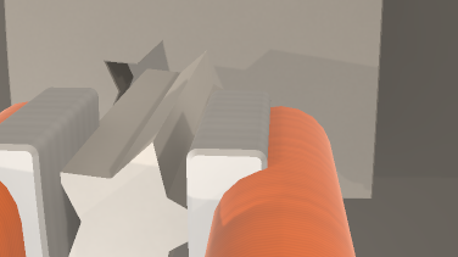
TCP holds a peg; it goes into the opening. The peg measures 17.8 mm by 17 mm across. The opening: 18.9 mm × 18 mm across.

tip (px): (189, 100)
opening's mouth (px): (147, 91)
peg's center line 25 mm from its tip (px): (168, 143)
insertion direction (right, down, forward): [-0.07, -0.34, 0.94]
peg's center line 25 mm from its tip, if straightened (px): (168, 143)
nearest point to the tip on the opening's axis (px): (136, 105)
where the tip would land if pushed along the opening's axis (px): (197, 86)

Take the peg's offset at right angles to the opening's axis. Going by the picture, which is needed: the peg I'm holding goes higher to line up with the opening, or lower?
lower

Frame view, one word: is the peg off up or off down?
up

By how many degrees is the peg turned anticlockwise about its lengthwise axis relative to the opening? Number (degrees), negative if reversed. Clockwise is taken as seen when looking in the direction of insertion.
-1
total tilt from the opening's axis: 0°
